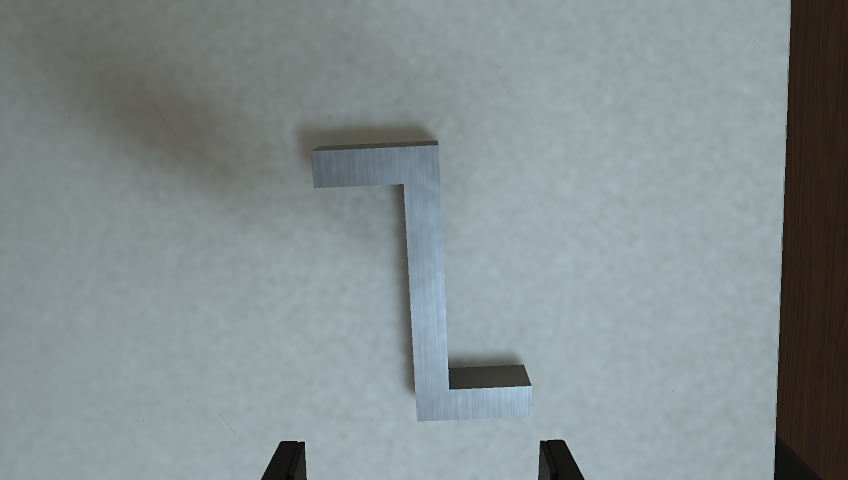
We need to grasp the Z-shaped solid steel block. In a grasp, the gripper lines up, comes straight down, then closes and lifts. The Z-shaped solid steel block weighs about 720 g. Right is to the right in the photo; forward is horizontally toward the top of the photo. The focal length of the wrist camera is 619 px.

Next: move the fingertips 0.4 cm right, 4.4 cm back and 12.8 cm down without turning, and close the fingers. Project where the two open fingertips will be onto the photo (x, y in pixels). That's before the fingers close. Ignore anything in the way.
[362, 390] and [498, 390]

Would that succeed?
No
